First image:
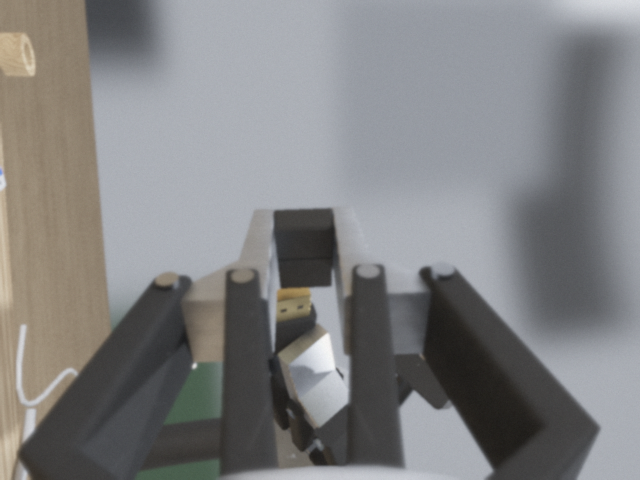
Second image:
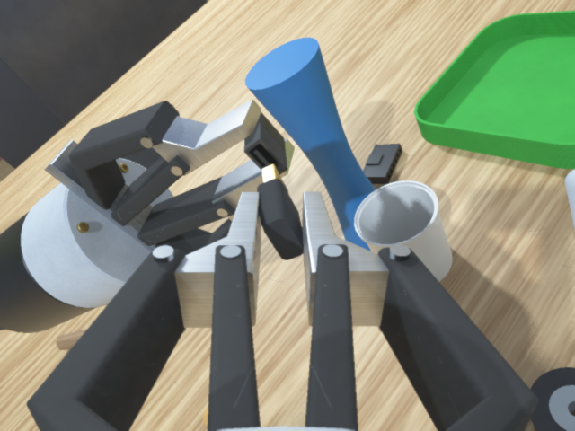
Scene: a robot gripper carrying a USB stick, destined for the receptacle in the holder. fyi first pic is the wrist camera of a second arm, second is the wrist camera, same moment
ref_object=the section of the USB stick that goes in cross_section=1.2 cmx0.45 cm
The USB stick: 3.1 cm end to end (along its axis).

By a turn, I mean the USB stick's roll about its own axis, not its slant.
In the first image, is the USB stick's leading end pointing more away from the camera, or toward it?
Toward

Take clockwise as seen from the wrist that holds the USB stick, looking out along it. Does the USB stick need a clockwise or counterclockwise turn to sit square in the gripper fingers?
Clockwise

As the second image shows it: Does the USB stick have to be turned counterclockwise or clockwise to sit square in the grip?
Clockwise

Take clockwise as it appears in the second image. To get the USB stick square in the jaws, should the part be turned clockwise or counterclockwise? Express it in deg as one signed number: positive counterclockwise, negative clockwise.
-24

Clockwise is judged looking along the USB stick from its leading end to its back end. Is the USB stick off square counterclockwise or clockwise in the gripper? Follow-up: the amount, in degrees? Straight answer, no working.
Clockwise, 24°
